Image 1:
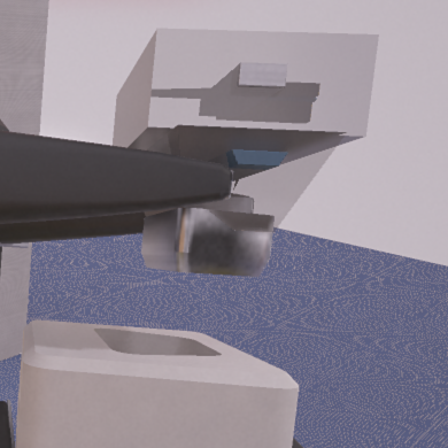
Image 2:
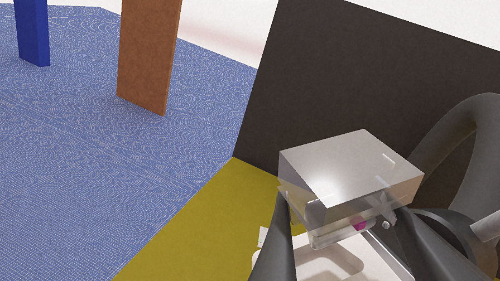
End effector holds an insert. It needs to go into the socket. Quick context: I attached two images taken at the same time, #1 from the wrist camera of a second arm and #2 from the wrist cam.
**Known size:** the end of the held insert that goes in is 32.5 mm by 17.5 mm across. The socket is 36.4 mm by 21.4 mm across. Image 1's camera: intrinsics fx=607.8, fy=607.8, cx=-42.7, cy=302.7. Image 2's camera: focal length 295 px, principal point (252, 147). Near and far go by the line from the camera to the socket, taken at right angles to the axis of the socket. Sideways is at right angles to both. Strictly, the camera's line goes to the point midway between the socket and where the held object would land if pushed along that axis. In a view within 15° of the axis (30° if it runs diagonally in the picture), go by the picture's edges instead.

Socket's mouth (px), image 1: (153, 342)
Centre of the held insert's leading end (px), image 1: (201, 272)
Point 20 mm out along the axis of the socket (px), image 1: (163, 244)
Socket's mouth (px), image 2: (319, 262)
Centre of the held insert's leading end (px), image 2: (332, 226)
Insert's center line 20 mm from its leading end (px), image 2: (340, 194)
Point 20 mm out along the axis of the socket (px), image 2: (326, 235)
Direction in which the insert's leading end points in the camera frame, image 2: [0.00, 0.81, 0.59]
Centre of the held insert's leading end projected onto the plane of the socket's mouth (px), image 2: (327, 246)
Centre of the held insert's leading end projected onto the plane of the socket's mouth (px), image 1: (193, 350)
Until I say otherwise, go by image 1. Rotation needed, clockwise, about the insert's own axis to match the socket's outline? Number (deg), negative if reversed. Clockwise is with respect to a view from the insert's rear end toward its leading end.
0
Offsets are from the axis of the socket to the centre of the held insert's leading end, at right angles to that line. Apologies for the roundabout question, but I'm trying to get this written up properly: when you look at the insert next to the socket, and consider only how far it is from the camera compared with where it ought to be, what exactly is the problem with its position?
It's too close to the camera
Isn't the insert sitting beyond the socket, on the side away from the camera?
No
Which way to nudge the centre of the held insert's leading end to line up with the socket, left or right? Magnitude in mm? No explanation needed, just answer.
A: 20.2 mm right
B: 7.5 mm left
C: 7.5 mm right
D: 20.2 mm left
B
